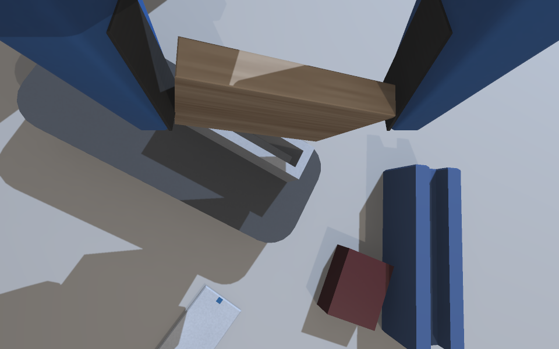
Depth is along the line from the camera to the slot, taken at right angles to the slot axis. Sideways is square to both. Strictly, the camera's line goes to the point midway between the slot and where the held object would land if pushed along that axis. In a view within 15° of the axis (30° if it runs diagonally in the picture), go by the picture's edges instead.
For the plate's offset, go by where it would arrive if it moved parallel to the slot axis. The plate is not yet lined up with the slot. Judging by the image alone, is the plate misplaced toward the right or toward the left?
Toward the right
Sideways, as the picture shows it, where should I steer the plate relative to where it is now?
Further left
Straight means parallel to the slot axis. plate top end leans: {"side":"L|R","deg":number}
{"side":"R","deg":7}
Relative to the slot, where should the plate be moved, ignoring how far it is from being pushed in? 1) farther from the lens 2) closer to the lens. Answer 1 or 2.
1
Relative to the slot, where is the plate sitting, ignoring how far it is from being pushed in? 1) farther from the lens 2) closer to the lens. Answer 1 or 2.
2
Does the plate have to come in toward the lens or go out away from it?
out
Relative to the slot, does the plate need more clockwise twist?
Yes.
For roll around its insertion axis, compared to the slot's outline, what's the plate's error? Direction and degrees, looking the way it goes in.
Counterclockwise 25°
